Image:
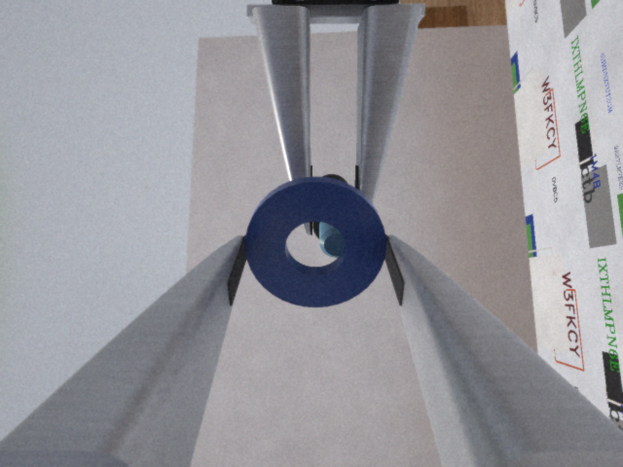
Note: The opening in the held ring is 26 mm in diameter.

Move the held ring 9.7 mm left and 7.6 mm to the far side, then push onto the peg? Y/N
No. That move goes the wrong way. Shift the held ring 9.7 mm right and 7.6 mm to the far side. Then push it straight on.
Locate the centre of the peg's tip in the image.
(336, 244)
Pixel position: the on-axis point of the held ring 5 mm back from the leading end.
(315, 246)
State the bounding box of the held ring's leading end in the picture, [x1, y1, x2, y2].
[247, 176, 383, 297]
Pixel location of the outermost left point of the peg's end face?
(323, 245)
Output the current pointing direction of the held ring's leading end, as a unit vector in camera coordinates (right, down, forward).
[0.00, -0.41, 0.91]
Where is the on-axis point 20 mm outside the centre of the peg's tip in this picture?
(339, 267)
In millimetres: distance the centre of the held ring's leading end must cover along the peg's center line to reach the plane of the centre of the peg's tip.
9.8 mm
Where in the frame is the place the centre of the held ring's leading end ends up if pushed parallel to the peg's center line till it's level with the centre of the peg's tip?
(315, 231)
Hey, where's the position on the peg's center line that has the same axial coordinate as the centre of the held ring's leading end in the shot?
(337, 255)
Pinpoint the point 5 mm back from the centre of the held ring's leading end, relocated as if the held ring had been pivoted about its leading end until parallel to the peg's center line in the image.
(315, 246)
